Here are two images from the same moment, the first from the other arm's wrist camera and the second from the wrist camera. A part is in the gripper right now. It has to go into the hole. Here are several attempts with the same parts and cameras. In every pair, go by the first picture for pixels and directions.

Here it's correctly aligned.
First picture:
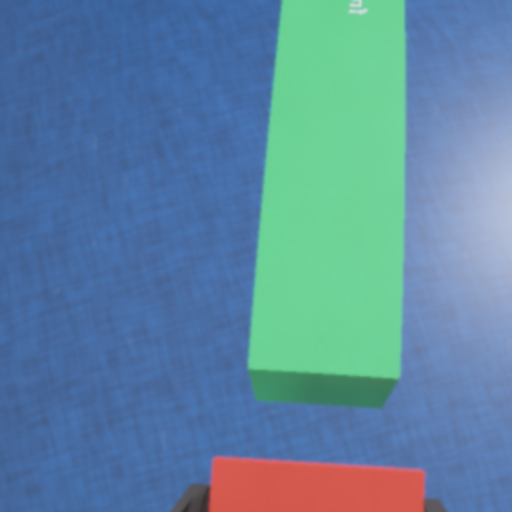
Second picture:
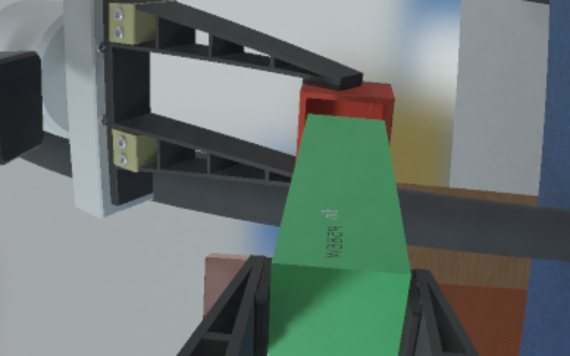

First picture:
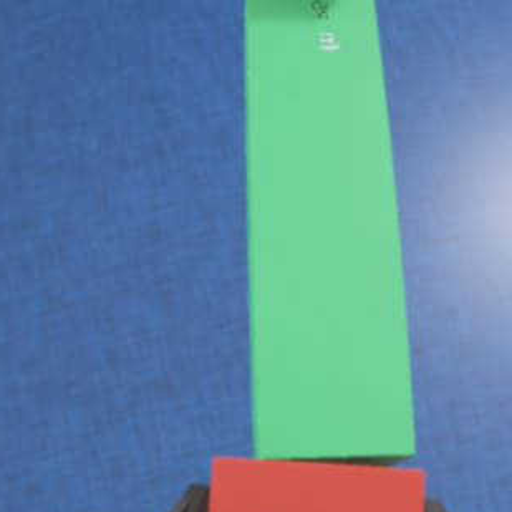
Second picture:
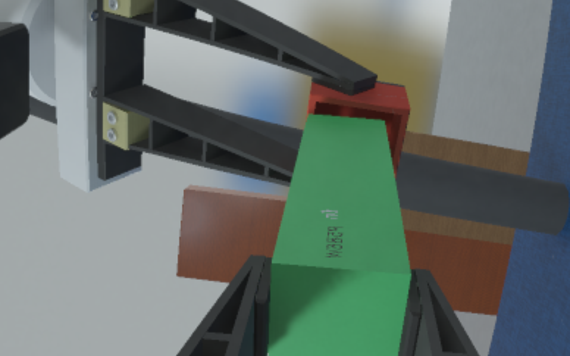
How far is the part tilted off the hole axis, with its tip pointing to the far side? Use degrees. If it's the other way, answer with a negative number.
1
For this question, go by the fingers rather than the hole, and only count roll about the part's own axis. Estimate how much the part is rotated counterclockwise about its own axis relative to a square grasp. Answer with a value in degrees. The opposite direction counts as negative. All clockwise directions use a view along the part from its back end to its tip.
0
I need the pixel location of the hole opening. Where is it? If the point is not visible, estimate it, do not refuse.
(316, 475)
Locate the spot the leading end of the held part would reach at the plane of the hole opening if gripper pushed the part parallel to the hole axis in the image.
(327, 473)

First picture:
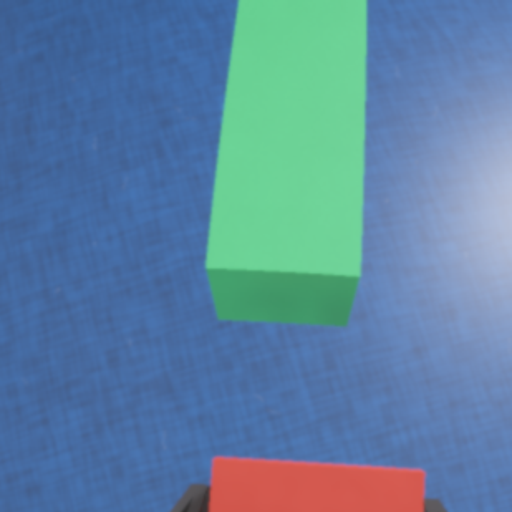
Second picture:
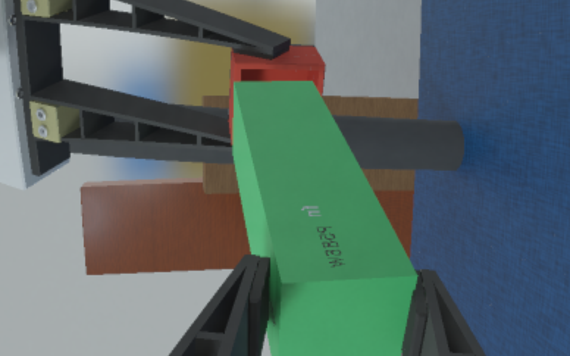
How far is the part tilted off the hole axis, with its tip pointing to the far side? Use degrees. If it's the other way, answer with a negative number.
-1
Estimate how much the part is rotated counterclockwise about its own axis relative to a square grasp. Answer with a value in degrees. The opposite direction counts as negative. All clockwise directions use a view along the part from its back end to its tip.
-1
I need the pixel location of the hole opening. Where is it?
(316, 475)
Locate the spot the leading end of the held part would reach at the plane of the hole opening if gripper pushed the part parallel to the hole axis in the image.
(270, 468)
